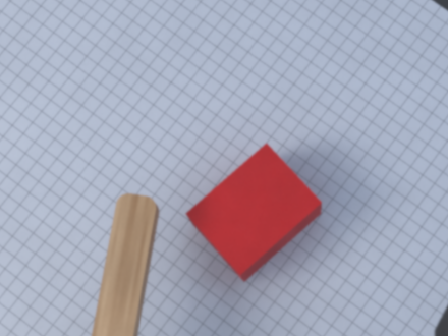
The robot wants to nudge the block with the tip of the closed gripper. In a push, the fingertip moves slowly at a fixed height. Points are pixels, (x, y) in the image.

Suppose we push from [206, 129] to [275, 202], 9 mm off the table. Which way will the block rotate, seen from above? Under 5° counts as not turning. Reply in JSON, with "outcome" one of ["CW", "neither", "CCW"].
{"outcome": "CW"}
